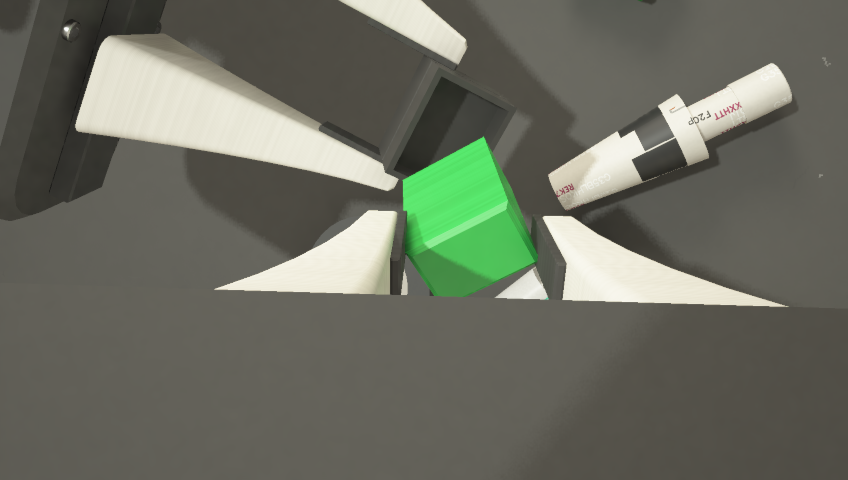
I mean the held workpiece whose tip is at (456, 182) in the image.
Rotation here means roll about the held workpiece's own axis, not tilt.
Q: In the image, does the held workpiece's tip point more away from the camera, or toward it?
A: Away
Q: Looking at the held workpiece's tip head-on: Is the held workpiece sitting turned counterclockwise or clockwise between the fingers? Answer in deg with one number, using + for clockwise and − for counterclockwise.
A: 30.6
